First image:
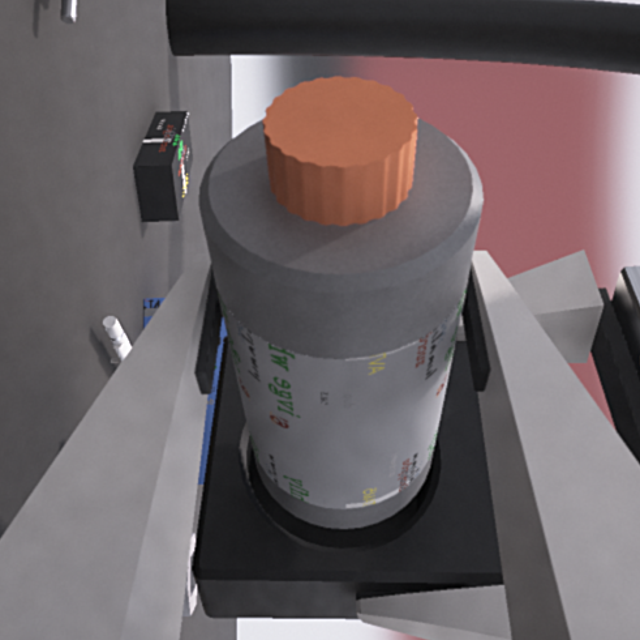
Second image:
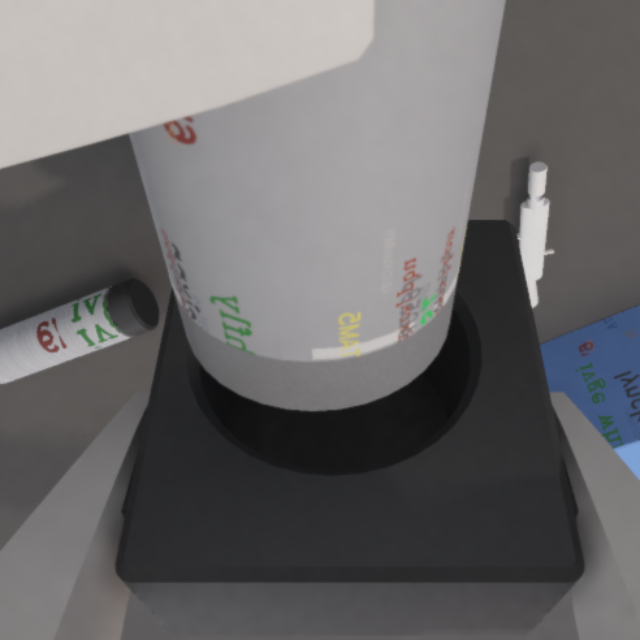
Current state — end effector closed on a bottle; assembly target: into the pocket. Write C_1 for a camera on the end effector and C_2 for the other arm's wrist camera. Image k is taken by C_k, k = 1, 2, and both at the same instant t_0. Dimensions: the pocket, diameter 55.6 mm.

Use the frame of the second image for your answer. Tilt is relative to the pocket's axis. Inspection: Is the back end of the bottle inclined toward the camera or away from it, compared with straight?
The back end is inclined 4° away from the camera.
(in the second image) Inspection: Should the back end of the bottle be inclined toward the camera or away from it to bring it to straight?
The back end should be inclined 4° toward the camera.
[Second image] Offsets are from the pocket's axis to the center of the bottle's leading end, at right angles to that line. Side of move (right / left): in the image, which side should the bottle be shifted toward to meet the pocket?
Right
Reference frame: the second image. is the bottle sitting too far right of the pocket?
no
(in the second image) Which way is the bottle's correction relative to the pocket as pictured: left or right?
Right
